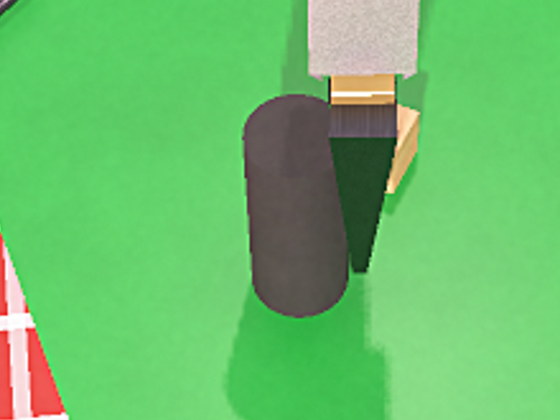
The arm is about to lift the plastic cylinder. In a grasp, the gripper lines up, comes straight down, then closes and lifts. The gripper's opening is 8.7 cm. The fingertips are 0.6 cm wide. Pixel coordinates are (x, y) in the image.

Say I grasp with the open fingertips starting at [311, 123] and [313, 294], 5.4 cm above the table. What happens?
It's held firmly, and lifts cleanly.
